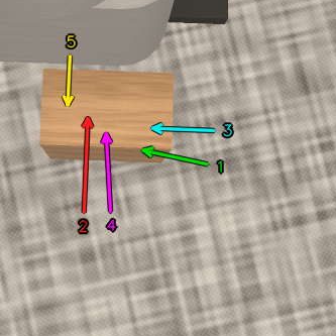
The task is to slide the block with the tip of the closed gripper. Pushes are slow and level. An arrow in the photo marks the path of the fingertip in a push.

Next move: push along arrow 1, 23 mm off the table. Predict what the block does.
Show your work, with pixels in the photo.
The push goes from (206, 164) to (143, 150).
In the photo, it goes mostly left.
The center of mass is at (107, 119).
The push's line passes below the center of mass.
Pushing left, below the center of mass, turns it clockwise.
Answer: It slides, and turns clockwise by about 15° (seen from above).
